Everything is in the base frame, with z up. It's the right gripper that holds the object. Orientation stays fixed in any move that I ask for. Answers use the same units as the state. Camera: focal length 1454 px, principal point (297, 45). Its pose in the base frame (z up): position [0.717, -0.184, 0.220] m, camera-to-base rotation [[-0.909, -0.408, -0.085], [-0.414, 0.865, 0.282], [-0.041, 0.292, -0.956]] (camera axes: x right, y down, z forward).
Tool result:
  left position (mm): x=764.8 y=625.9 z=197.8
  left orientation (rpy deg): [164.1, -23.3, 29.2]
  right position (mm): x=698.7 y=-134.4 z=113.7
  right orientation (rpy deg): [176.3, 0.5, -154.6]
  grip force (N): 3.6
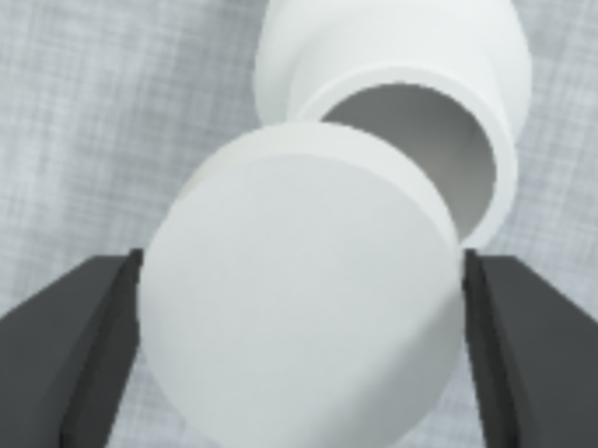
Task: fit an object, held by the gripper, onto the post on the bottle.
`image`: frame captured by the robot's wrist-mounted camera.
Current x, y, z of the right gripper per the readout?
x=698.7 y=-134.4 z=113.7
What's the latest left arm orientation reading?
[164.1, -23.3, 29.2]
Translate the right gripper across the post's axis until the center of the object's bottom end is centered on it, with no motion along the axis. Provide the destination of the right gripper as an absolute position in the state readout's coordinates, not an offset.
x=693.4 y=-141.4 z=113.7
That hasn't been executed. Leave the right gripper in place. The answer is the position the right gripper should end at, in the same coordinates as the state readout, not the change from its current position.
x=698.7 y=-134.4 z=113.7
